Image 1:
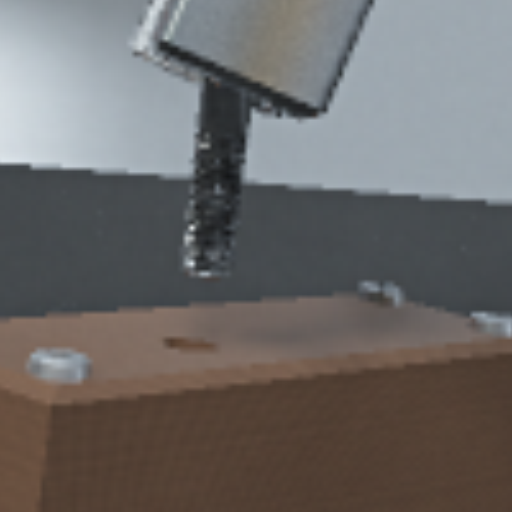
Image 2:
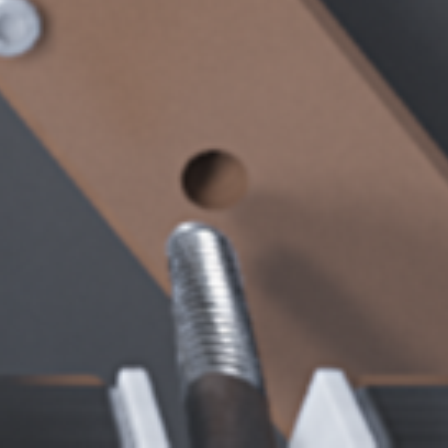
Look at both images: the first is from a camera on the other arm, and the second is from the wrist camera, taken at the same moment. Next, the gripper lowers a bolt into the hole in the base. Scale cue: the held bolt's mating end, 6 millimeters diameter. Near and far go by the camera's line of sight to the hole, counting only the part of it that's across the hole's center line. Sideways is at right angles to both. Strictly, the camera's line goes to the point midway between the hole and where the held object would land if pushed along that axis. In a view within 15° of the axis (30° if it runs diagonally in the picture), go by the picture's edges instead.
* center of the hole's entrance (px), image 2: (214, 180)
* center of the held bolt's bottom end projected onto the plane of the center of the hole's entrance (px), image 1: (195, 353)
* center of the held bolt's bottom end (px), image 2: (201, 252)
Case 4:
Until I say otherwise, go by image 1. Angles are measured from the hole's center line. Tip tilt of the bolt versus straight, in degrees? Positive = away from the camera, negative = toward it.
+12°
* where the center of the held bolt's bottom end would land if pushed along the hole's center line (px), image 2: (168, 180)
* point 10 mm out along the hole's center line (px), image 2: (254, 257)
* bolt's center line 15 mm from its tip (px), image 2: (224, 392)
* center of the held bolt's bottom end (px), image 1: (206, 268)
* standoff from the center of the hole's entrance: 9.5 mm
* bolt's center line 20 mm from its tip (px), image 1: (226, 99)
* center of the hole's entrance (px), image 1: (190, 345)
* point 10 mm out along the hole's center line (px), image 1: (200, 258)
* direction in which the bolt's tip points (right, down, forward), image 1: [-0.12, 0.97, 0.19]
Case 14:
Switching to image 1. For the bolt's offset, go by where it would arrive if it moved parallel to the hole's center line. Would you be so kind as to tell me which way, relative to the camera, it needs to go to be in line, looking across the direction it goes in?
Away from the camera
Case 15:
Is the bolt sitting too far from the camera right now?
No
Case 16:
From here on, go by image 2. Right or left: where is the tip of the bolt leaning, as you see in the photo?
right
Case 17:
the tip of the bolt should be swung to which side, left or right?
left
